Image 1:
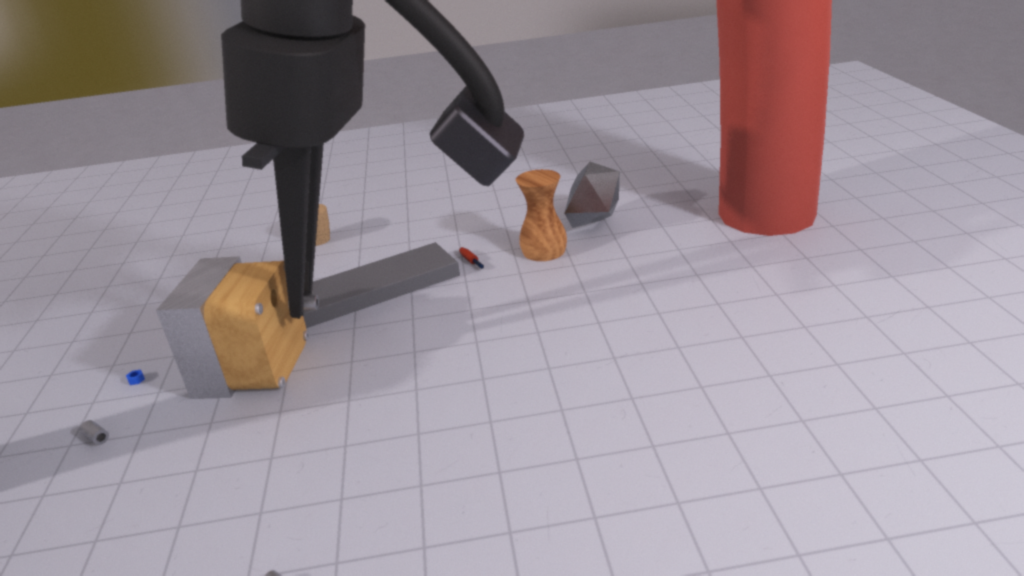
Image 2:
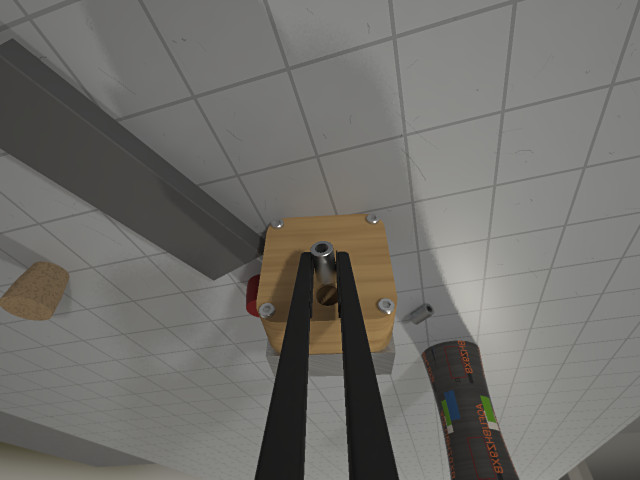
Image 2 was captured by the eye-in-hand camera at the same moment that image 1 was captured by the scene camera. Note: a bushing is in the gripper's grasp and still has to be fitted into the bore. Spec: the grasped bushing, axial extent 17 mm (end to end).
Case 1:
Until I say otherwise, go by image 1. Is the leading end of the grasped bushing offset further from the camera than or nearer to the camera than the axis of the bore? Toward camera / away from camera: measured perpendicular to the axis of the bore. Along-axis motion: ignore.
further
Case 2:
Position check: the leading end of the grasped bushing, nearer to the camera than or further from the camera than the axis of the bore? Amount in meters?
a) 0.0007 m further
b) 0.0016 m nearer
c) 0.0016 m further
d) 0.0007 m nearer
c
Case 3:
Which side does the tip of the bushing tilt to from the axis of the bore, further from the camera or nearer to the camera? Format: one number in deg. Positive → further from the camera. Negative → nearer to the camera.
-6.4
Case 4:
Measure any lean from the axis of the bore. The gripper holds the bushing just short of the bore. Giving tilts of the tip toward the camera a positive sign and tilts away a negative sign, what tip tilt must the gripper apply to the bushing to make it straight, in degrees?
-6.4°
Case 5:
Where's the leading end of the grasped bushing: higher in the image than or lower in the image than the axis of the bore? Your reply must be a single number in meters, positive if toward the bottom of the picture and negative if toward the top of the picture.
+0.0029
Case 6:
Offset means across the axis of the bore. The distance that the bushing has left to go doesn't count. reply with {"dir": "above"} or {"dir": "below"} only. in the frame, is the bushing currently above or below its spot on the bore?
{"dir": "below"}
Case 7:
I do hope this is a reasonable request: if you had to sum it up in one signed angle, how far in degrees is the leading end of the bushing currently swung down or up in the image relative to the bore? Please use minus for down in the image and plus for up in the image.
+3.2°
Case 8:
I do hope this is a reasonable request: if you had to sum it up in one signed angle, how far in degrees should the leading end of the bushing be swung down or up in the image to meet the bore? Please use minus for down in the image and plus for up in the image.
-3.2°
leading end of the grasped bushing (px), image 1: (289, 301)
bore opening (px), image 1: (274, 297)
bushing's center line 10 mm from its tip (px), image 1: (306, 302)
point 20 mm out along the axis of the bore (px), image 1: (306, 296)
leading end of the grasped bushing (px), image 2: (326, 276)
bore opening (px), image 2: (327, 294)
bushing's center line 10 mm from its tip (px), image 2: (323, 259)
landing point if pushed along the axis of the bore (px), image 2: (328, 288)
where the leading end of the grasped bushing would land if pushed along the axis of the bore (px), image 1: (276, 302)
